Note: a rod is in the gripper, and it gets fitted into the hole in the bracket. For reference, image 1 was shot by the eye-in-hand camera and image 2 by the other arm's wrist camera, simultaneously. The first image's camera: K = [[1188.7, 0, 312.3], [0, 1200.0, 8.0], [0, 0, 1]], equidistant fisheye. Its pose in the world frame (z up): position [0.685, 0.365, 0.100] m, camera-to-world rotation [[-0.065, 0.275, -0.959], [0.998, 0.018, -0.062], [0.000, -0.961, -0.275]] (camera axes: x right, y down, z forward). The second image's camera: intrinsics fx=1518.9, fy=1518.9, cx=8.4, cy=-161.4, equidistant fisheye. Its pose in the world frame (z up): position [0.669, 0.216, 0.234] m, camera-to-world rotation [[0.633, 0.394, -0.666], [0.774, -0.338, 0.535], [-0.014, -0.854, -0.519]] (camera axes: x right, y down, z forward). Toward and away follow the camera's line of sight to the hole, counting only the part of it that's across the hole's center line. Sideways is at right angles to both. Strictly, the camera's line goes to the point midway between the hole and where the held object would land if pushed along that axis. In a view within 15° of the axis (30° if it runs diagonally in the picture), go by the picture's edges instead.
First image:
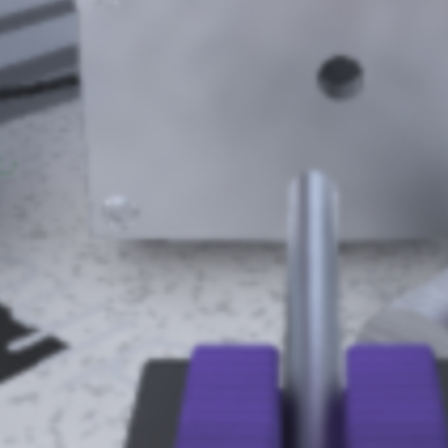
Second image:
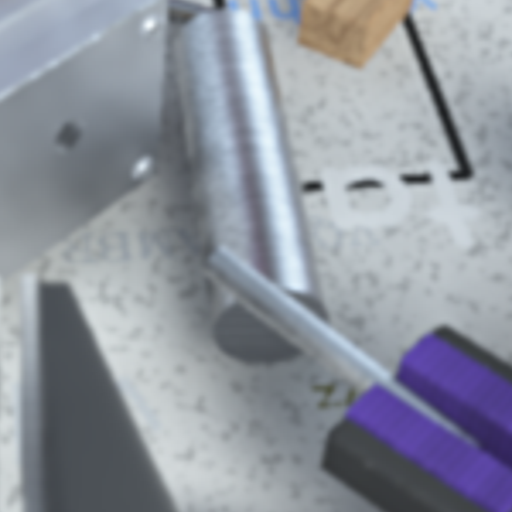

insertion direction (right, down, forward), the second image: [-0.68, -0.37, 0.63]
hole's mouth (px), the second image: [69, 135]
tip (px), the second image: [214, 260]
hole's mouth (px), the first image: [340, 78]
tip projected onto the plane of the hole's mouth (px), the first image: [313, 83]

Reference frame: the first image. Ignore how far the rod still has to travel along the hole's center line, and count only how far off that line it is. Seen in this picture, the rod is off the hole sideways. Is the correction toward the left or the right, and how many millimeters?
Toward the right, 4.4 mm
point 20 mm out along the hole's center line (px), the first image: [344, 125]
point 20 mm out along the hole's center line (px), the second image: [145, 187]
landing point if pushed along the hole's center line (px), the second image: [52, 149]

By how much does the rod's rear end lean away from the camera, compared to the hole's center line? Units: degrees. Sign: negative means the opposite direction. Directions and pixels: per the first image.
6

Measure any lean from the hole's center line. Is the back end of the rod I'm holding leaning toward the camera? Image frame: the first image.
No.
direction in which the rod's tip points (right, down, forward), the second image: [-0.68, -0.46, 0.57]
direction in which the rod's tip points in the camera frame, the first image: [0.00, -0.37, 0.93]
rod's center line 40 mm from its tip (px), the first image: [312, 402]
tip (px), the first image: [313, 192]

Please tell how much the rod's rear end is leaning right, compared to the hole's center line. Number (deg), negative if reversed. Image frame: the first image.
0

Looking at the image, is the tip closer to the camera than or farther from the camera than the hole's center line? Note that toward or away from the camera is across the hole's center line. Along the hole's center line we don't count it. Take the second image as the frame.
closer

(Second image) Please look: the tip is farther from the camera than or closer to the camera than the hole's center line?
closer
